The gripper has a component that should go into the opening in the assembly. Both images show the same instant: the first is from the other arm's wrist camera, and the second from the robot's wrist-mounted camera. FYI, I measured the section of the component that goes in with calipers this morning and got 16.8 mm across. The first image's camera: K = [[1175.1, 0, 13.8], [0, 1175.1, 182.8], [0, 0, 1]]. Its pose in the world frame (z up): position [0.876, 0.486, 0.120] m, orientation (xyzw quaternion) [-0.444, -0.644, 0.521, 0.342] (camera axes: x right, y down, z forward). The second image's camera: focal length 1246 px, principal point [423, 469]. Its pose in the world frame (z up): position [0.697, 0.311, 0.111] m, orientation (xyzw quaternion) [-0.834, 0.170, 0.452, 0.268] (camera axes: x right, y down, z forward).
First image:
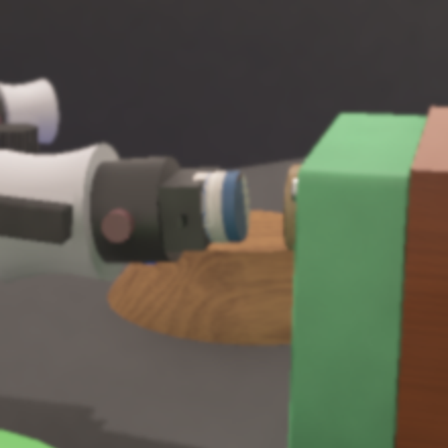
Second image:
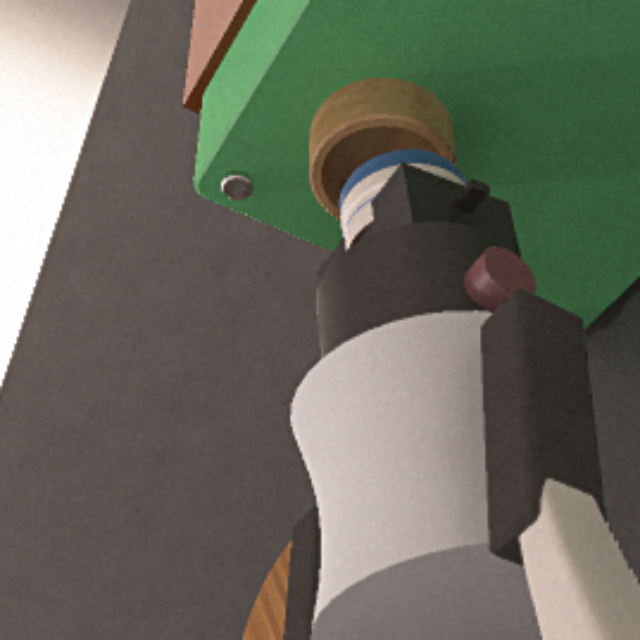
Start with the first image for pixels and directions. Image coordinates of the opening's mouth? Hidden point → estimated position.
[290, 207]
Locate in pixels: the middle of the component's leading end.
[242, 207]
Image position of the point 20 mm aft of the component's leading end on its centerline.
[160, 210]
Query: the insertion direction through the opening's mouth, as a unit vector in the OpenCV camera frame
[0.93, 0.06, -0.37]
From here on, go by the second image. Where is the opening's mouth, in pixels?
[383, 177]
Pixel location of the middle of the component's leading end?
[403, 196]
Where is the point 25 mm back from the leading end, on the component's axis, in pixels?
[429, 349]
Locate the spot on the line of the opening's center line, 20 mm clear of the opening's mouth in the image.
[387, 280]
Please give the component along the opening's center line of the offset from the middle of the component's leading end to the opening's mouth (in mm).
10.2
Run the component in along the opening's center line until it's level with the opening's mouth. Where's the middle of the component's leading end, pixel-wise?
[401, 145]
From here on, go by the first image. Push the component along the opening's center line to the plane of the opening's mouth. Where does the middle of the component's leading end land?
[286, 210]
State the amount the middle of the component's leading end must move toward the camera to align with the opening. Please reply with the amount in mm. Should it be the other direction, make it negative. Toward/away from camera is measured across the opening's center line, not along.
-5.8
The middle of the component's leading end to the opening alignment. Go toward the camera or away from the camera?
away
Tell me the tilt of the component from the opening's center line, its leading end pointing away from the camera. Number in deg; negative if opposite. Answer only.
-3
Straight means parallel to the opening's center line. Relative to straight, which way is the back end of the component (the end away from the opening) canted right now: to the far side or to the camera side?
Far side
